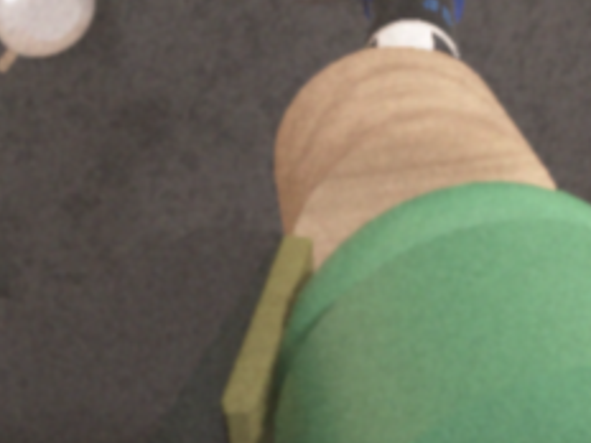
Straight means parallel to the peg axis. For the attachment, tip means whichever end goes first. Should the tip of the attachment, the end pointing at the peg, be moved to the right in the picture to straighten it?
Yes
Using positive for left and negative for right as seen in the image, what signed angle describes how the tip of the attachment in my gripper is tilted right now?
12°
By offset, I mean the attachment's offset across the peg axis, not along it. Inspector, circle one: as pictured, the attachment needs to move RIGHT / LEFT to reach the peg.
Right
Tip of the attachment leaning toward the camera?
No
